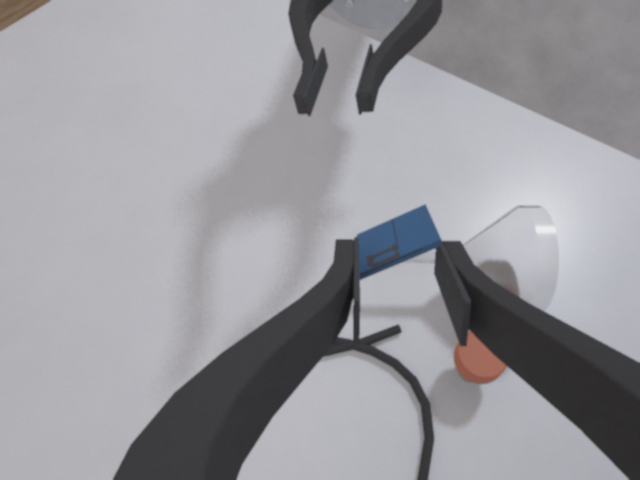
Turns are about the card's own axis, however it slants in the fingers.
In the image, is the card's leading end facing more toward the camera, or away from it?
Away

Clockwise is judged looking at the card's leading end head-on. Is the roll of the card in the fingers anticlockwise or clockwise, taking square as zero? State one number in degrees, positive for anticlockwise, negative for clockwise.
-26

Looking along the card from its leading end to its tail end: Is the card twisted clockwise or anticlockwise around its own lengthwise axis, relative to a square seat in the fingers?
Clockwise
